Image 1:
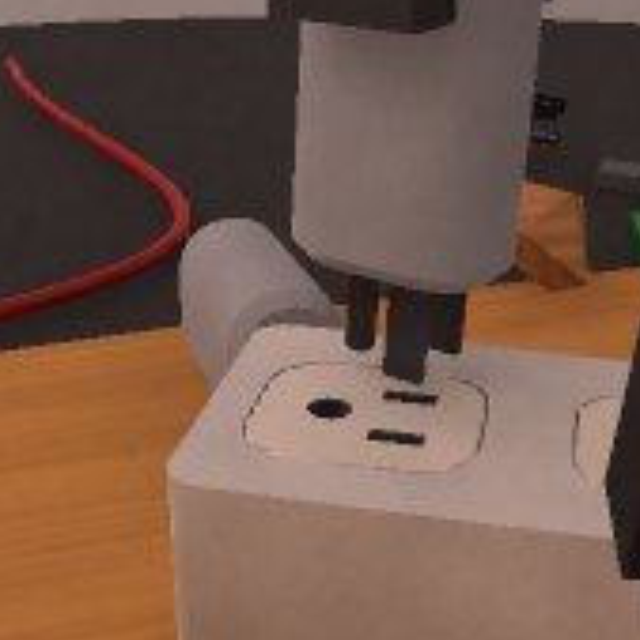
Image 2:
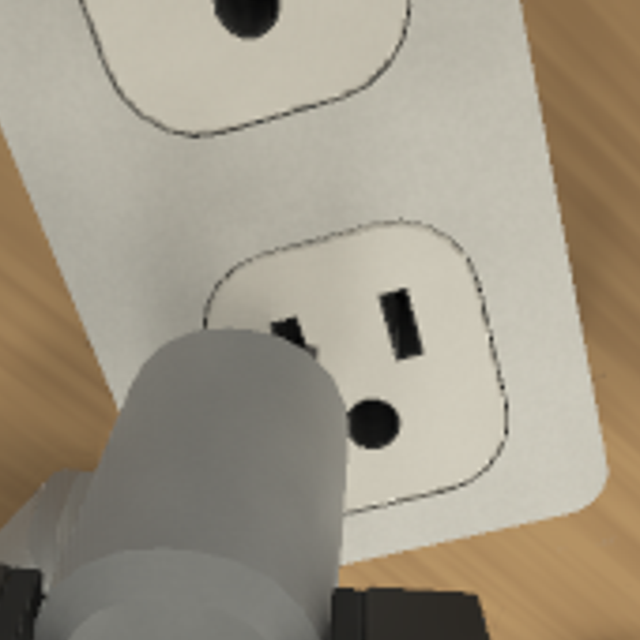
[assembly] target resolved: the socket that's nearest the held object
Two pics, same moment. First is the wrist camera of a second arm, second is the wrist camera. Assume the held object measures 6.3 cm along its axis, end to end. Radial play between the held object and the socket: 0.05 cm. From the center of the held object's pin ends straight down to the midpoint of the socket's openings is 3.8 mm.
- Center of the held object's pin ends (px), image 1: (393, 356)
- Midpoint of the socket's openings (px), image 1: (369, 412)
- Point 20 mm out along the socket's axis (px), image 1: (374, 286)
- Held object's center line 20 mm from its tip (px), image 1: (402, 233)
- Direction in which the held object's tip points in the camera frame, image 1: [-0.07, 0.89, 0.45]
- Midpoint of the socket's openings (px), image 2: (359, 379)
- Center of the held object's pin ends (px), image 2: (253, 408)
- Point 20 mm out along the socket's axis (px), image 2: (356, 461)
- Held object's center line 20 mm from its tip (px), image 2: (234, 491)
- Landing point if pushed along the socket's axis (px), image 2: (255, 394)
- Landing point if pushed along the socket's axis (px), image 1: (391, 378)

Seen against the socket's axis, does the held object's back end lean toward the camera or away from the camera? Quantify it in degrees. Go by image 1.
Away, 1°

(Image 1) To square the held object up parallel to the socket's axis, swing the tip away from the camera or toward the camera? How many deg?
Away, 1°

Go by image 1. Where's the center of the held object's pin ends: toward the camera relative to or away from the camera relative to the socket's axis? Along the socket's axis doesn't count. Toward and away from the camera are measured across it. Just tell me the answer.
Away

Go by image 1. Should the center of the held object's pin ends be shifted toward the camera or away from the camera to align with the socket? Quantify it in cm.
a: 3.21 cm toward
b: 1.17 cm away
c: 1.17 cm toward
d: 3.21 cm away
c

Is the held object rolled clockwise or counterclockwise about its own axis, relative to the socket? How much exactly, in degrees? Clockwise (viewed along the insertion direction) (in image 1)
Clockwise, 19°

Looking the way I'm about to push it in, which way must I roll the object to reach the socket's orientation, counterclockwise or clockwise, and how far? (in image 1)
Counterclockwise, 19°.

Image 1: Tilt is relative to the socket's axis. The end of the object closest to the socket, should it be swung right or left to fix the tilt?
It should be swung right.

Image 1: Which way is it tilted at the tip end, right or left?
left

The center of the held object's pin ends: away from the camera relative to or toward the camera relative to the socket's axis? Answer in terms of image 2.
Away

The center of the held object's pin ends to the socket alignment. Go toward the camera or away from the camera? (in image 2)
Toward
